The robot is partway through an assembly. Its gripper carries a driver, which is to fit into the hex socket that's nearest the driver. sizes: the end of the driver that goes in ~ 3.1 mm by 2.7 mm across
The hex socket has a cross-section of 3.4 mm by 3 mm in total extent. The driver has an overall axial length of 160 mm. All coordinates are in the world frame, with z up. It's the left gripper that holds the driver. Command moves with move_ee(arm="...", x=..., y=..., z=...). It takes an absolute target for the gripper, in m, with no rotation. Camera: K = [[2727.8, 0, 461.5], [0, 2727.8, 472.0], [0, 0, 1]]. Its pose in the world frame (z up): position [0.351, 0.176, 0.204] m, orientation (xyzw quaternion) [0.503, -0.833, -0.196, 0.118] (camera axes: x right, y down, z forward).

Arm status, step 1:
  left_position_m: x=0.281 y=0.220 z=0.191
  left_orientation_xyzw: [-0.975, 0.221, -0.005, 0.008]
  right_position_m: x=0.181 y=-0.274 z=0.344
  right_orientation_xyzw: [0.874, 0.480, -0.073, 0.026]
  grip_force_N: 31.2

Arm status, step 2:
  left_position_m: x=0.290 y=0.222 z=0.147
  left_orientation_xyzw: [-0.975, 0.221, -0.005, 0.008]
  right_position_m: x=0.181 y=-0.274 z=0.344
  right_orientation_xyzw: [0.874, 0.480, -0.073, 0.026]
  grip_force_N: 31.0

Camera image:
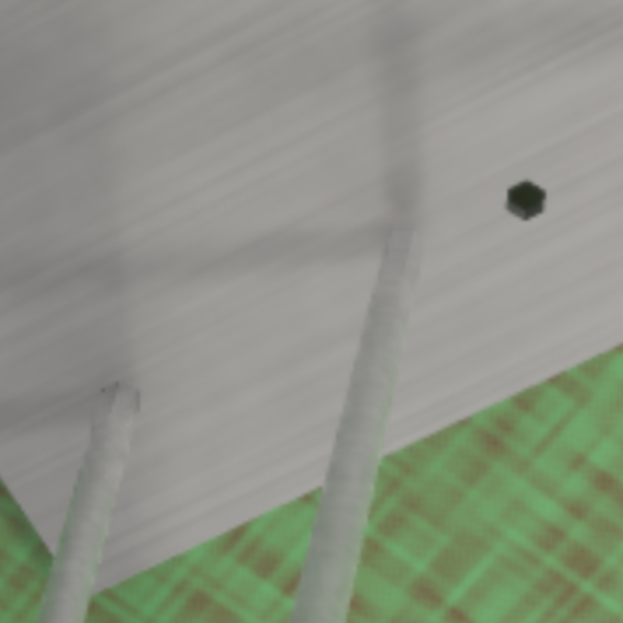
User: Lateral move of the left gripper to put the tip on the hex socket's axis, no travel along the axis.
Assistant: move_ee(arm="left", x=0.288, y=0.212, z=0.147)

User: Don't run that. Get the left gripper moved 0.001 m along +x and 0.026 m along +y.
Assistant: move_ee(arm="left", x=0.291, y=0.248, z=0.147)
